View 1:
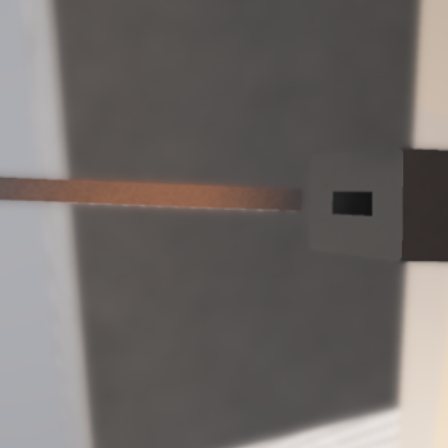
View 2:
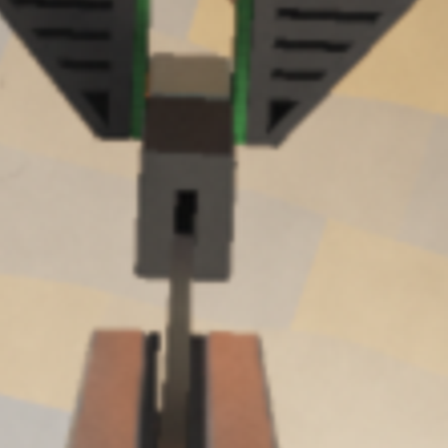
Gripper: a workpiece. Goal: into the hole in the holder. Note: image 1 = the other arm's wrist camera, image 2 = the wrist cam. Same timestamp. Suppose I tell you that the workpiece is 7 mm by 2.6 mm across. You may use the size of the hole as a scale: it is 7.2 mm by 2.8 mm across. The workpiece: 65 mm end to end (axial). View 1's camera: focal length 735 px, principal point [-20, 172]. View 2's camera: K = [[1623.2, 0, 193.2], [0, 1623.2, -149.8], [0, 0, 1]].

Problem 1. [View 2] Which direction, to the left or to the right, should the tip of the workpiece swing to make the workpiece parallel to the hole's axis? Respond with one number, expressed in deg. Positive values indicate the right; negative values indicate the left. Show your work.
Tip at [182, 262]
30 mm back along its center line: [176, 375]
If it were straight, that would be at [180, 376]
The difference has a component of 3.3 px to the left
At about 9.66 px/mm, that's 3.3 / 9.66 = 0.3 mm
Its back end leans asin(0.3 / 30) = 1° that way, so its tip points to the right
Answer: -1

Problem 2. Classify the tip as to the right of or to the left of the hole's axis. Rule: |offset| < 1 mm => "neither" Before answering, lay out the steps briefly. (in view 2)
Tip at [182, 262], hole at [185, 217]
Gap along the axis ≈ 6.4 mm
Pushed straight in, it lands at [183, 242]
Its miss has a component of 1.3 px to the left
Scale that way ≈ 7.97 px/mm
Offset = 1.3 / 7.97 = 0.2 mm
Answer: neither

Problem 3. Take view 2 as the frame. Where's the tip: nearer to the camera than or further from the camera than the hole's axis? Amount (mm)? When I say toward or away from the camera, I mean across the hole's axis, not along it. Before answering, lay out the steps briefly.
View 2: tip at [182, 262], hole at [185, 217]
View 1: tip at [285, 200], hole at [351, 203]
Let g be the gap along the axis, d the offset away from view 2's camera, and s the offset to the right in view 2
s ≈ -0.2 mm
In view 2 it looks 5.3 mm out along the axis: 0.35 g + 0.93 d = 5.3
In view 1 it looks 7.1 mm out along the axis: 0.82 g + 0.58 d - 0.01 s = 7.1
Solving: g = 6.3 mm, d = 3.3 mm
Answer: further, 3.3 mm

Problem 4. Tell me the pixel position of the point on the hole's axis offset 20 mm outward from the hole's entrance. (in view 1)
[189, 198]

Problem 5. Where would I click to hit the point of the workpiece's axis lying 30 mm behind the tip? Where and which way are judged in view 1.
[41, 190]

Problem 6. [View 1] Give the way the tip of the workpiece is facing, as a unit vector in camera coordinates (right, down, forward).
[0.99, 0.04, 0.15]

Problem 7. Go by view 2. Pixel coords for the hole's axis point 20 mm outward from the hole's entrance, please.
[183, 282]

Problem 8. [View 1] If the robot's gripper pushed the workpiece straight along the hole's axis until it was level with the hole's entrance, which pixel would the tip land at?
[334, 202]

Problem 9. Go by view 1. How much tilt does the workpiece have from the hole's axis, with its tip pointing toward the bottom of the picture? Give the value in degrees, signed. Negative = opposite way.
1
